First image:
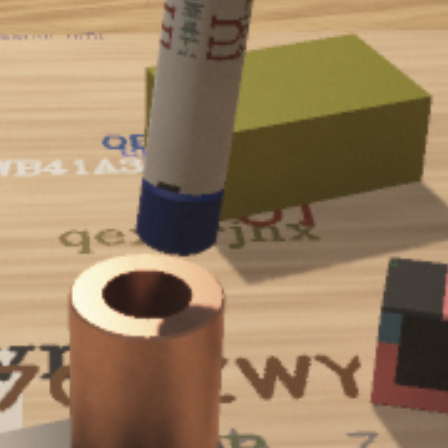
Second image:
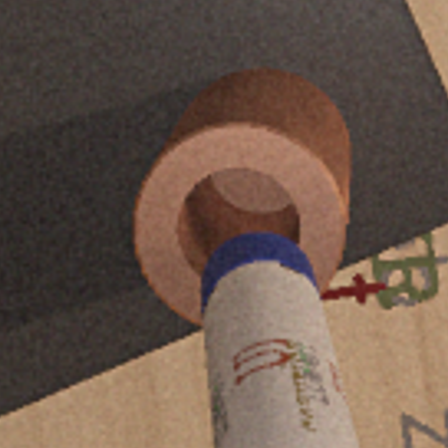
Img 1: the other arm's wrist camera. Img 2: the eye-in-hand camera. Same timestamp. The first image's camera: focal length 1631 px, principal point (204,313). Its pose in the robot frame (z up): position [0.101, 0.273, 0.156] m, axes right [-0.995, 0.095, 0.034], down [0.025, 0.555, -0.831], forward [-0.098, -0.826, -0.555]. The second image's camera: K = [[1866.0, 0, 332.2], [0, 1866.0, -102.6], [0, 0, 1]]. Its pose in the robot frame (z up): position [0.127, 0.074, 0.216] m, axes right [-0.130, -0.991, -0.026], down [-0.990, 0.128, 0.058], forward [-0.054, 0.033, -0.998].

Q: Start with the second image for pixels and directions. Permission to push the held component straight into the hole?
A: No. Swing the held component's tail end 7 deg left and 6 deg up in the image, pivoting on its leading end. Move the held component 2 mm left and 3 mm up in the image. Then guide it straight in.
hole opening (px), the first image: (147,293)
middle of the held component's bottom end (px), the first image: (175,241)
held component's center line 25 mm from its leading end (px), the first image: (200,59)
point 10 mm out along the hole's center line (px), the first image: (148,228)
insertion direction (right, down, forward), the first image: [-0.03, 0.83, 0.55]
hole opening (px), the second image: (238,228)
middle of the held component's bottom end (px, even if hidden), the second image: (257,282)
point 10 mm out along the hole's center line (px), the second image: (230,254)
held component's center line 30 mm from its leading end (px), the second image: (280,421)
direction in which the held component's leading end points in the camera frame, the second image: [-0.10, -0.15, 0.98]
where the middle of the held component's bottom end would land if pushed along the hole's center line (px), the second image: (261,264)
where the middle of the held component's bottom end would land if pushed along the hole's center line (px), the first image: (173,286)

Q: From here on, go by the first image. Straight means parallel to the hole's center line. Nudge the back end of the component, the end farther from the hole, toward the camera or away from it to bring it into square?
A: Toward the camera

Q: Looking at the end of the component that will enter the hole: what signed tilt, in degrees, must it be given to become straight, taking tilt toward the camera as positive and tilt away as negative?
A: -7°
